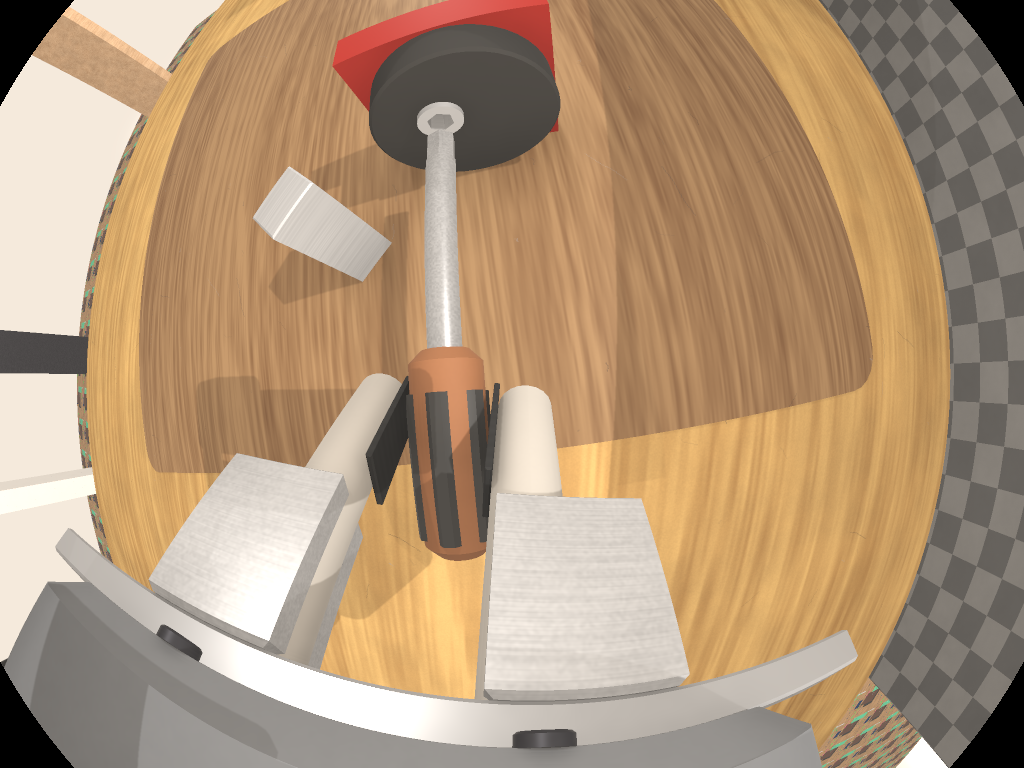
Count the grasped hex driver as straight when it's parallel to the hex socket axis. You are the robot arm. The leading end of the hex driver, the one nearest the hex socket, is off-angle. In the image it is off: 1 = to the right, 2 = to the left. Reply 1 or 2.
1

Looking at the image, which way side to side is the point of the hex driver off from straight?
Right

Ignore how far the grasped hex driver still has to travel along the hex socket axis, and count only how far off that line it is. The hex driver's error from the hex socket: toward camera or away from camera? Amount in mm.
Toward camera, 2.6 mm.

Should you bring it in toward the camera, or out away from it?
Out away from it

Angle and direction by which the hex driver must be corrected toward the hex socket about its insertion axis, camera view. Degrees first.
10° counterclockwise

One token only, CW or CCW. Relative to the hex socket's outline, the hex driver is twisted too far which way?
CW

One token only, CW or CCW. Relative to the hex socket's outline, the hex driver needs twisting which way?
CCW
